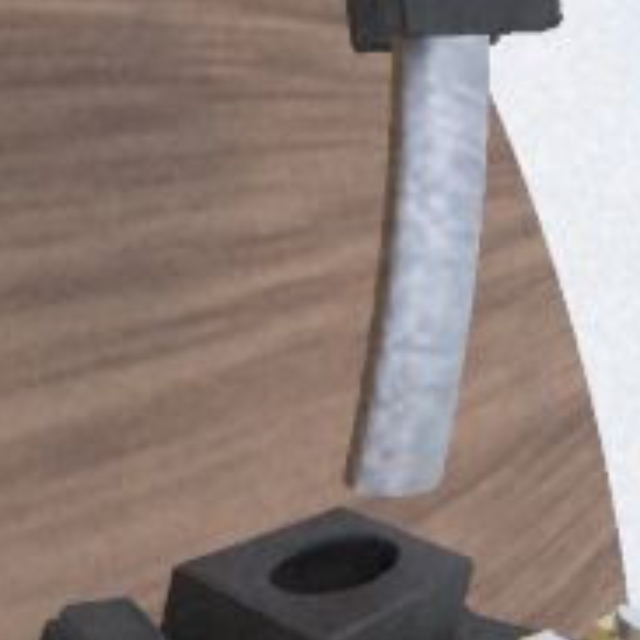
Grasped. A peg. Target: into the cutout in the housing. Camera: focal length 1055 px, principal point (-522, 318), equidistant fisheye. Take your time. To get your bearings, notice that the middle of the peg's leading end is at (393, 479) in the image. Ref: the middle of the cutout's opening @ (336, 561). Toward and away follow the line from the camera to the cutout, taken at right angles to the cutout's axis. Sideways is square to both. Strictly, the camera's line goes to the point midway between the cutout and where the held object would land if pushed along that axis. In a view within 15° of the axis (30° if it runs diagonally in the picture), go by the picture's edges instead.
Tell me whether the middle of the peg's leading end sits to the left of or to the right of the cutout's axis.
right
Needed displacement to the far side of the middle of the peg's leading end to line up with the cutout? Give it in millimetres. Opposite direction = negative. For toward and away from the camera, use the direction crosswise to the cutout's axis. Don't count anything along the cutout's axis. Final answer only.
-4.8
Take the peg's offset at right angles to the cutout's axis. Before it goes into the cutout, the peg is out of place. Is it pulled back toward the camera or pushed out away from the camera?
Pushed out
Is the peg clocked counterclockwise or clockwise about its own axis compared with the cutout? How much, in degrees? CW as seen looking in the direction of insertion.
counterclockwise, 6°
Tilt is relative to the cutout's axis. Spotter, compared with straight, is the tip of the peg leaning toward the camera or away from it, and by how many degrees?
Toward the camera, 5°
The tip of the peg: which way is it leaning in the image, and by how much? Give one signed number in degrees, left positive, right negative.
2°
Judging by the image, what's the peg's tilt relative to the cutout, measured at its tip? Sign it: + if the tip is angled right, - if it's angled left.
-2°
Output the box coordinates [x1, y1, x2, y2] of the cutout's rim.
[269, 535, 396, 592]
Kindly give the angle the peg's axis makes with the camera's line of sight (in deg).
79°
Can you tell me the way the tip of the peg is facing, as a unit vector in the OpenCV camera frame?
[-0.06, 0.99, 0.15]
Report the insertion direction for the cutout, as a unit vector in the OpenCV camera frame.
[0.03, 0.98, 0.19]
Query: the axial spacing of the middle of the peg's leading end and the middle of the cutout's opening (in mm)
5.4 mm
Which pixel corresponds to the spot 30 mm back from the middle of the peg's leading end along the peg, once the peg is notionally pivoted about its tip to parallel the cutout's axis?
(432, 59)
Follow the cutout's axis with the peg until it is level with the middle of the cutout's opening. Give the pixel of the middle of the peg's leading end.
(378, 548)
